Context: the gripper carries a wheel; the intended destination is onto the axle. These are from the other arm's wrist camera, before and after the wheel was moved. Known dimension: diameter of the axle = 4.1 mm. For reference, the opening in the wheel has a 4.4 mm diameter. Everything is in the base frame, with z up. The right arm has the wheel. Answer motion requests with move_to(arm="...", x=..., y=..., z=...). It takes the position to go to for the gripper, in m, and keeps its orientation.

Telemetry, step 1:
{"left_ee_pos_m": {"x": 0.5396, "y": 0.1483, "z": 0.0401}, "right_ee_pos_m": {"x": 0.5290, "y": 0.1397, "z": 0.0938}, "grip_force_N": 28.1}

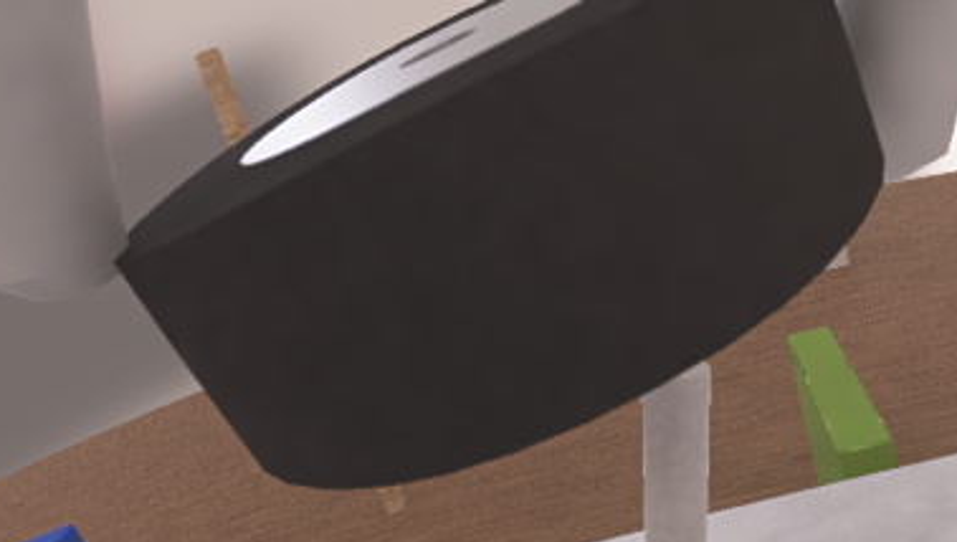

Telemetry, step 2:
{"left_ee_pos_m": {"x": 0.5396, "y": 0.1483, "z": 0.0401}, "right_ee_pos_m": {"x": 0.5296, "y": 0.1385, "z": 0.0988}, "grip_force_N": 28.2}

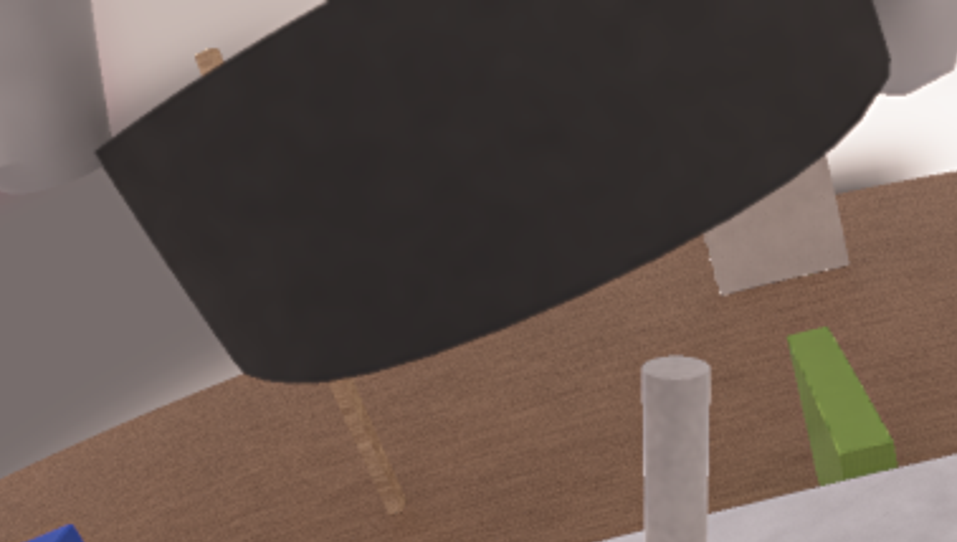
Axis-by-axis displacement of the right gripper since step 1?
{"x": 0.0006, "y": -0.0012, "z": 0.0050}

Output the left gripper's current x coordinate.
0.5396 m

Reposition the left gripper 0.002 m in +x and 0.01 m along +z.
move_to(arm="left", x=0.5416, y=0.1483, z=0.0501)
